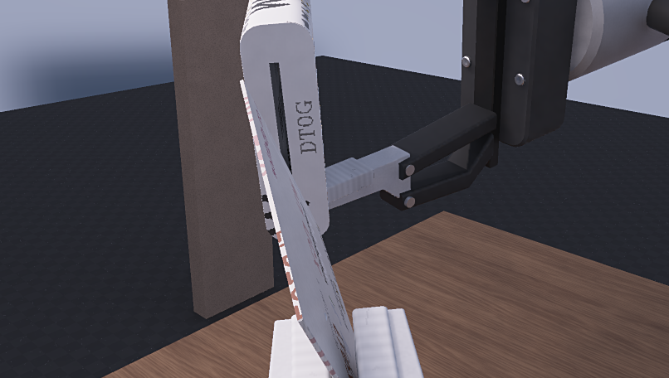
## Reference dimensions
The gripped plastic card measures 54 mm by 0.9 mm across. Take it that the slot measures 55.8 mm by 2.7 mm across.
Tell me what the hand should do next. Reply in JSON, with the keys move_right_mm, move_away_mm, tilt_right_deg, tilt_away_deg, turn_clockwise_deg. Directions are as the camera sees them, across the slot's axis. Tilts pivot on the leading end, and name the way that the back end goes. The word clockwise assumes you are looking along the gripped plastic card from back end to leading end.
{"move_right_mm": 0.6, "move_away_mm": 4.4, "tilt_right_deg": -10, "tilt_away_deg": -4, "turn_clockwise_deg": 17}
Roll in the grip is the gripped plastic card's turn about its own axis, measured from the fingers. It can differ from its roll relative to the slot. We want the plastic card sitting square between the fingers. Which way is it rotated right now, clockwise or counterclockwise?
Right now it's rotated counterclockwise, by 16.5°.
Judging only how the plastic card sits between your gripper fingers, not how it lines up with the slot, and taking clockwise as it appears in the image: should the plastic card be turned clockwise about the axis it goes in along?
Yes
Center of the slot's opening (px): (284, 151)
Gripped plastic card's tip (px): (282, 160)
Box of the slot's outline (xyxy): [269, 62, 298, 229]
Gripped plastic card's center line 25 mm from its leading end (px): (298, 212)
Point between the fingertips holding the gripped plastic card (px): (341, 334)
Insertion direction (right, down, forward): [-0.08, -0.49, 0.87]
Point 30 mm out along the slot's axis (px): (283, 203)
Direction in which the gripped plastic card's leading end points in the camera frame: [-0.24, -0.54, 0.81]
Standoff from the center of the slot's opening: 14 mm
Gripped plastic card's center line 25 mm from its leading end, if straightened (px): (281, 207)
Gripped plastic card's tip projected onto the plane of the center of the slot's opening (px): (283, 138)
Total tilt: 10.3°
